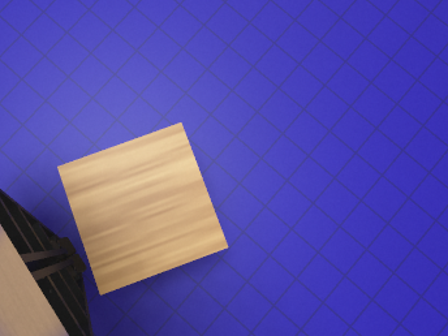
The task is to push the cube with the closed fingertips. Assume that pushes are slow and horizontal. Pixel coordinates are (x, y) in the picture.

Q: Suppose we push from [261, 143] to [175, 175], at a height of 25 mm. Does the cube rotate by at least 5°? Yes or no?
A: Yes

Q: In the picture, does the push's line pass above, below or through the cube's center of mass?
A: Above it
